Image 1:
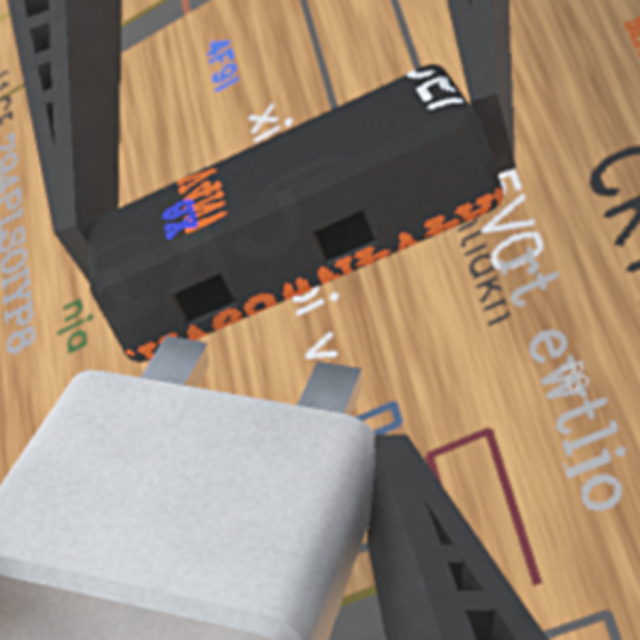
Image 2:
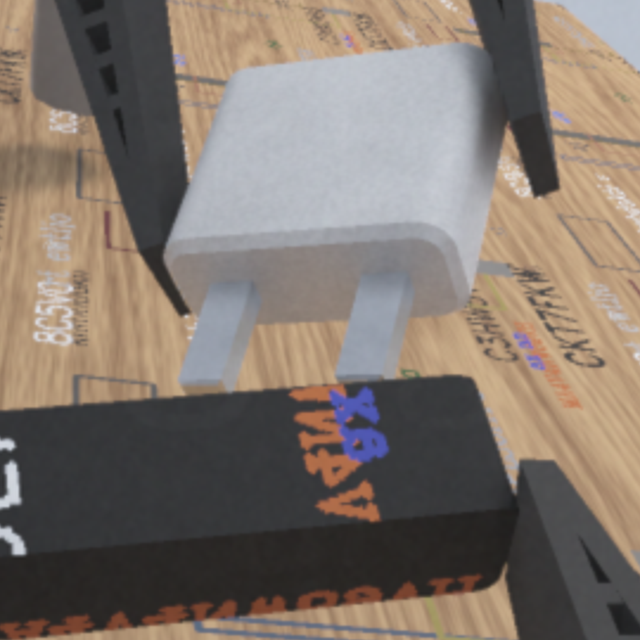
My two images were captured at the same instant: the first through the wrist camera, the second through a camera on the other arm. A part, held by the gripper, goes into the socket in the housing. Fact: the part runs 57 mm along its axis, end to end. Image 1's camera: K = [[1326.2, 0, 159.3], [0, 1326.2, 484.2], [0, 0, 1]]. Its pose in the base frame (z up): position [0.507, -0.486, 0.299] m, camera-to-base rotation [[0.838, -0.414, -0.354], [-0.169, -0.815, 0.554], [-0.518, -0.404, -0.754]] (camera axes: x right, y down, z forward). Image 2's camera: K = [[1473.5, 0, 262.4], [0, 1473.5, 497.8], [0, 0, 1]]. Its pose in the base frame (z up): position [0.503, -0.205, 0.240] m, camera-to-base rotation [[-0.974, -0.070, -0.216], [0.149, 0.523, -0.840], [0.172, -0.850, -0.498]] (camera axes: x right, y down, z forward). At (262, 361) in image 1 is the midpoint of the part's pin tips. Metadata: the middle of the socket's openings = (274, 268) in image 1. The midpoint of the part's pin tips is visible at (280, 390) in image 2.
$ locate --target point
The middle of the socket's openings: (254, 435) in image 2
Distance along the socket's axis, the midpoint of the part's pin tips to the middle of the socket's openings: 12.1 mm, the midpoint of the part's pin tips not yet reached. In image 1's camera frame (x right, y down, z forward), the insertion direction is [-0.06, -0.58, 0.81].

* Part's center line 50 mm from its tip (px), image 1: (139, 604)
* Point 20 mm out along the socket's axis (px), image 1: (293, 336)
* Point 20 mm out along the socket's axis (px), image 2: (228, 314)
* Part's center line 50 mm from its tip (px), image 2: (357, 128)
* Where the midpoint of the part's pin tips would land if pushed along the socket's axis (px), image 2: (298, 463)
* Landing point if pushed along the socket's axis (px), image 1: (253, 320)
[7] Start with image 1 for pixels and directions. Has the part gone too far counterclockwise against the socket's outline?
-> No
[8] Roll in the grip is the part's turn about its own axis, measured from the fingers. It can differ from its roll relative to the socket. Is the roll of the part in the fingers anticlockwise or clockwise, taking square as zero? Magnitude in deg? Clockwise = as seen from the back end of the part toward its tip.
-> Anticlockwise, 1.4°
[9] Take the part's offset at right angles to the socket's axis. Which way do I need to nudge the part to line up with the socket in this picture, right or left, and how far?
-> Right, 4.8 mm
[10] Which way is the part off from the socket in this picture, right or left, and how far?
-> Left, 4.8 mm
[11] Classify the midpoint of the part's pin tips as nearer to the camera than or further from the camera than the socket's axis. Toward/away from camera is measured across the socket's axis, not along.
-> Further
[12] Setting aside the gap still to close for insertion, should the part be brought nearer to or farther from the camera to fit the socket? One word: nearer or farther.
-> nearer
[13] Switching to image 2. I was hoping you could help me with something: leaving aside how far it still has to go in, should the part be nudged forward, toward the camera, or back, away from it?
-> forward
